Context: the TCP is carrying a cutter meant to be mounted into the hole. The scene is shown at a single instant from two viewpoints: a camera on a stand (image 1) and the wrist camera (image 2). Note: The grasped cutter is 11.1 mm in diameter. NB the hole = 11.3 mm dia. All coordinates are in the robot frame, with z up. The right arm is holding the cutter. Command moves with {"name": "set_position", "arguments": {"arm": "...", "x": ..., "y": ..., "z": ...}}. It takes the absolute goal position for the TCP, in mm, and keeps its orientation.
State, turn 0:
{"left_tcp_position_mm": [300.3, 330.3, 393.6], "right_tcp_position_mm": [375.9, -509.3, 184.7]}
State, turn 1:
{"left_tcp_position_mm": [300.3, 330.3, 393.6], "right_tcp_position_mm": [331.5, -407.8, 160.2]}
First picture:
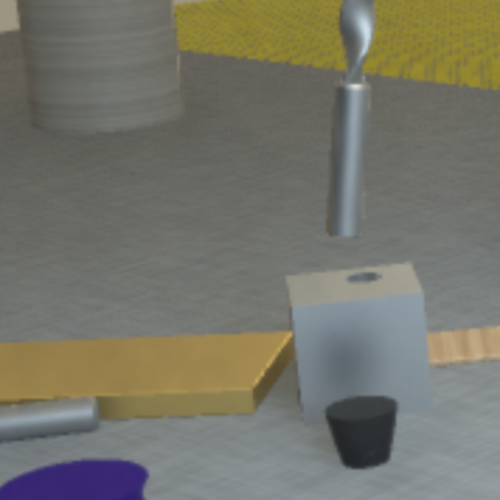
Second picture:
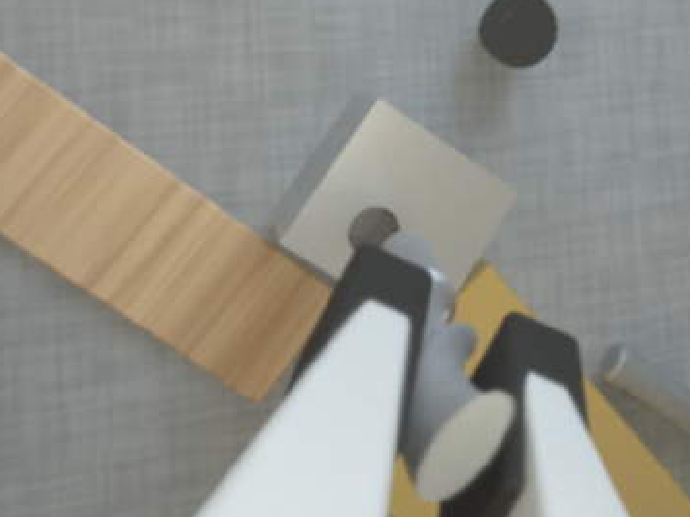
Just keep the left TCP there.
{"name": "set_position", "arguments": {"arm": "left", "x": 300.3, "y": 330.3, "z": 393.6}}
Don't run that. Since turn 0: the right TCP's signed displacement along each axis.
[-44.4, 101.5, -24.5]
